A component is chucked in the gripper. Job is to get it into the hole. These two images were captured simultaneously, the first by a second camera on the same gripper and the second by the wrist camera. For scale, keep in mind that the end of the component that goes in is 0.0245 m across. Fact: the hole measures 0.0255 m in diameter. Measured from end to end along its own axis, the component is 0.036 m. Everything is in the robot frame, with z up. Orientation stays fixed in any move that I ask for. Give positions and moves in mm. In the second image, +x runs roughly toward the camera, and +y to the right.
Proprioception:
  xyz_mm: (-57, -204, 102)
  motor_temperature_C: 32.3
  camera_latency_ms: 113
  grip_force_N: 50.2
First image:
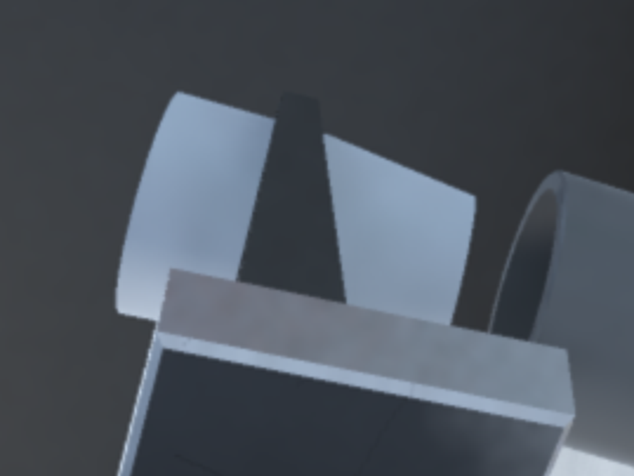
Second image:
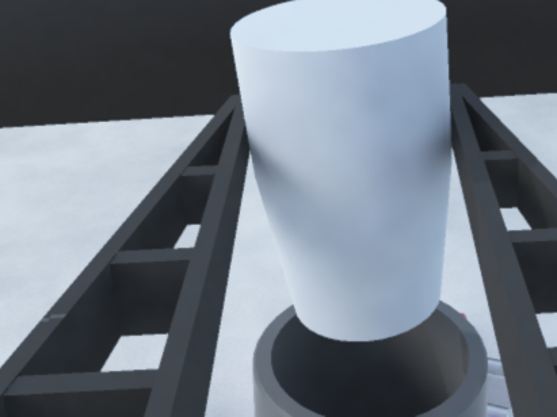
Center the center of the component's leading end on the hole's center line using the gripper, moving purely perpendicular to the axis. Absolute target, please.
(-57, -204, 102)
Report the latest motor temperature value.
32.3 C
